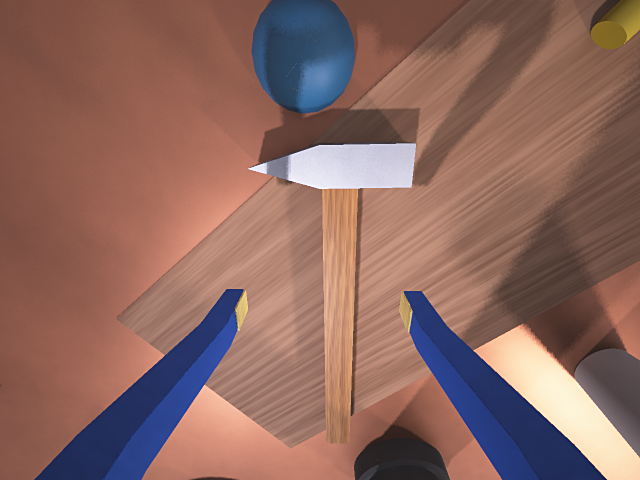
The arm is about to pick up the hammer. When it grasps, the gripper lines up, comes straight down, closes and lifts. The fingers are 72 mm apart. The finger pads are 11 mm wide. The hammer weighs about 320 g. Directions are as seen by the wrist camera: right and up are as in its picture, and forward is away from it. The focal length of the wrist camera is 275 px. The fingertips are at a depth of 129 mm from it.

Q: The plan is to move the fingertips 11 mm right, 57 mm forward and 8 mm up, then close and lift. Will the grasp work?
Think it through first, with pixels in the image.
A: Open fingertips: [285, 270] and [391, 271]
Their height above the table: 7 mm
Way in: clear.
The fingers overlap it by 10 mm from their tips.
Width at the pads: 20 mm
Once gripped, the pads press on it head-on.
Weight: about 320 g
Center of mass: [343, 195], 52 mm horizontally from the middle of where it's gripped
The pads can hold that.
Answer: Yes.
